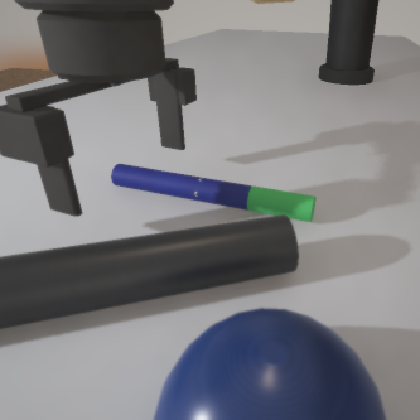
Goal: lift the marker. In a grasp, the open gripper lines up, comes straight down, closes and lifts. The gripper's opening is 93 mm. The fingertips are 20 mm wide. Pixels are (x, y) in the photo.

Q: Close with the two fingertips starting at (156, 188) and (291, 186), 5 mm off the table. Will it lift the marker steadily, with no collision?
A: No
